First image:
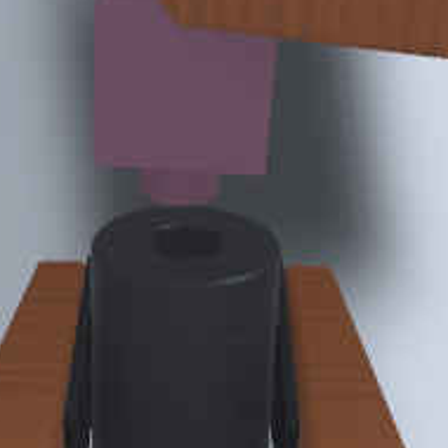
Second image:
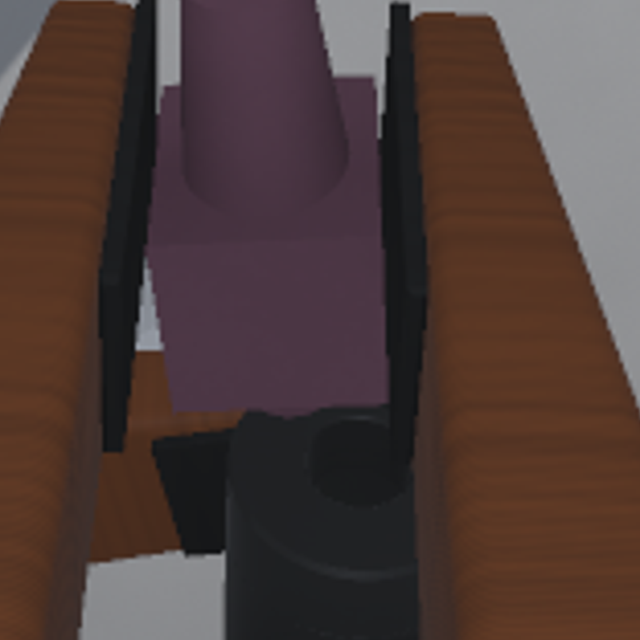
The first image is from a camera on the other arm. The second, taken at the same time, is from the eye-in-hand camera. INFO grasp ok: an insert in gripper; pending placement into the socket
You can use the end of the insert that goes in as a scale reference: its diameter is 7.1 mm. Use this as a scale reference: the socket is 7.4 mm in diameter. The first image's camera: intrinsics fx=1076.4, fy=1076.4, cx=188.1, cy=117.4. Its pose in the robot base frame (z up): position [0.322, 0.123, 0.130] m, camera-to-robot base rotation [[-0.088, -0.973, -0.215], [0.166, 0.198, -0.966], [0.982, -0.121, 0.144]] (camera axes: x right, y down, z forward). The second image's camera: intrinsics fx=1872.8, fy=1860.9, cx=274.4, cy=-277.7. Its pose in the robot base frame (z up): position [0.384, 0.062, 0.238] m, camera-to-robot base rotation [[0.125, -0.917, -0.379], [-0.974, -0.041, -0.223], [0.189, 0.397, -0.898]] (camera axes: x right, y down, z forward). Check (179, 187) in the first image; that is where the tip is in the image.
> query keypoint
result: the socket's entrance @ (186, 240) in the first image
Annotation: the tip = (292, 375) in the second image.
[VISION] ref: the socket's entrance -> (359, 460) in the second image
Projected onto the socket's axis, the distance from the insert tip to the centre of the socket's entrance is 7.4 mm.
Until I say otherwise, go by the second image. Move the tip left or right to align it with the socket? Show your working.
Tip at (292, 375), socket at (359, 460)
Gap along the axis ≈ 7.4 mm
Pushed straight in, it lands at (288, 449)
Its miss has a component of 71.6 px left
Scale that way ≈ 14.5 px/mm
Offset = 71.6 / 14.5 = 4.9 mm
Final answer: right
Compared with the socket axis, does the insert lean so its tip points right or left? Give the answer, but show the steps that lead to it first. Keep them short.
Tip at (292, 375)
30 mm back along its center line: (250, 33)
If it were straight, that would be at (308, 23)
The difference has a component of 56.6 px left
At about 16.84 px/mm, that's 56.6 / 16.84 = 3.4 mm
Its tail end leans asin(3.4 / 30) = 7° that way, so its tip points right
Final answer: right
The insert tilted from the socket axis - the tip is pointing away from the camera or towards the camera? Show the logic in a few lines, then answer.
Tip at (292, 375)
30 mm back along its center line: (250, 33)
If it were straight, that would be at (308, 23)
The difference has a component of 11.3 px towards the camera
At about 10.58 px/mm, that's 11.3 / 10.58 = 1.1 mm
Its tail end leans asin(1.1 / 30) = 2° that way, so its tip points away from the camera
Final answer: away
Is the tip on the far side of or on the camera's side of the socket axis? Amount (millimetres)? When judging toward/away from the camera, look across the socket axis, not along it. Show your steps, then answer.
The second image: tip at (292, 375), socket at (359, 460)
The first image: tip at (179, 187), socket at (186, 240)
Let g be the gap along the axis, d the offset away from the second image's camera, and s the offset to the right in the second image
s ≈ -4.9 mm
In the second image it looks 4.9 mm out along the axis: 0.63 g + 0.77 d + 0.02 s = 4.9
In the first image it looks 4.7 mm out along the axis: 0.91 g + 0.03 d + 0.42 s = 4.7
Solving: g = 7.4 mm, d = 0.4 mm
Final answer: 0.4 mm to the far side
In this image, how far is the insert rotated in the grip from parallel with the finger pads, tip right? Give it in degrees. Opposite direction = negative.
7
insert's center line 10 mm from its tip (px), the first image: (185, 84)
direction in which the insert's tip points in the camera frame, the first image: [-0.05, 0.91, 0.42]
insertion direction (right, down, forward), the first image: [-0.03, 0.95, 0.31]
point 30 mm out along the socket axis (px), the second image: (384, 128)
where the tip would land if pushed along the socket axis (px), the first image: (177, 262)
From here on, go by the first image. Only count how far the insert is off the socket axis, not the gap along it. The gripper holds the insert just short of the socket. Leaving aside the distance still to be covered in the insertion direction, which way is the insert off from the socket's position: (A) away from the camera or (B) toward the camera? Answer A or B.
B
